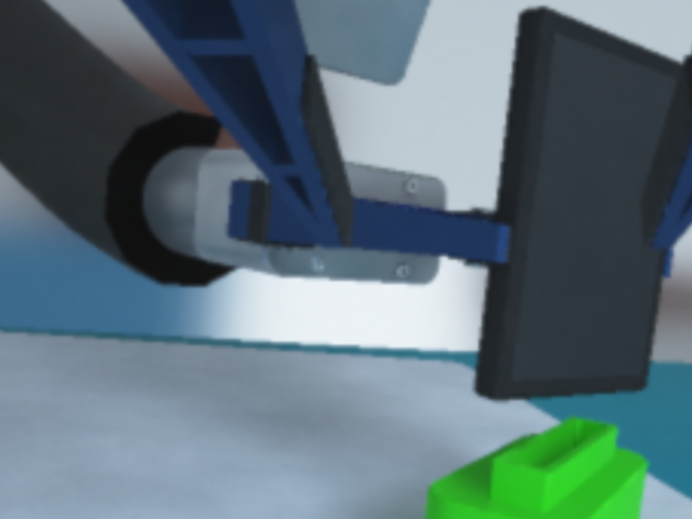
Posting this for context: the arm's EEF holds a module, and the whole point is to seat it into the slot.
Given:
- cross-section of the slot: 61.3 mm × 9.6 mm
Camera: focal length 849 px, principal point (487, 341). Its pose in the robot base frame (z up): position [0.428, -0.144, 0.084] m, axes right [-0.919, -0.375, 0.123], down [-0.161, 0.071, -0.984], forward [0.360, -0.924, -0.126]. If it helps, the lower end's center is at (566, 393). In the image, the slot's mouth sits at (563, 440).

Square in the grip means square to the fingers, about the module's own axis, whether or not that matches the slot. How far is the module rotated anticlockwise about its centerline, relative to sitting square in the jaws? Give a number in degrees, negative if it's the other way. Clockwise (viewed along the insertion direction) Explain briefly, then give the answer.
Across its lower end, its midline runs from (557, 390) to (575, 395)
Square in the fingers, that would run from (557, 390) to (575, 395)
So it's rolled about 0°
Final answer: 0
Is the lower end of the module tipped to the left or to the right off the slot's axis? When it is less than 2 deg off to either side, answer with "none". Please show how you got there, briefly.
Lower end at (566, 393)
50 mm back along its center line: (592, 198)
If it were straight, that would be at (593, 198)
The difference has a component of 0.5 px to the left
At about 4.0 px/mm, that's 0.5 / 4.0 = 0.1 mm
Its upper end leans asin(0.1 / 50) = 0° that way
Final answer: none
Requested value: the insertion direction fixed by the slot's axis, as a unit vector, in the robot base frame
[0.00, 0.00, -1.00]
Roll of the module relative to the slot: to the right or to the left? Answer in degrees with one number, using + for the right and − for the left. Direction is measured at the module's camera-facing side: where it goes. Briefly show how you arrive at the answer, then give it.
Across its lower end, its midline runs from (557, 390) to (575, 395)
Matched to the slot, that would run from (555, 391) to (577, 395)
So it's rolled about 24° to the left
Final answer: -24
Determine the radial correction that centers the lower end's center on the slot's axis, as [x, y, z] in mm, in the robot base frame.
[0.2, -3.8, 0.0]
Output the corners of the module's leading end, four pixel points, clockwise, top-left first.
(478, 396), (624, 386), (641, 391), (495, 401)
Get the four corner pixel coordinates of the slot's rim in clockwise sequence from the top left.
(505, 460), (577, 419), (608, 425), (543, 468)
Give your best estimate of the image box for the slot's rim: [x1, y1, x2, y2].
[505, 419, 608, 468]
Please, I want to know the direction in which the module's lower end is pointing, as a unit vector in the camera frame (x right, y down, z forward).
[-0.12, 0.98, 0.13]
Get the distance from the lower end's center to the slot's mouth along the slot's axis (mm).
13.3 mm
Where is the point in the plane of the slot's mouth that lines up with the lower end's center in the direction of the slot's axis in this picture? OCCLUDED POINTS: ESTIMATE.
(559, 443)
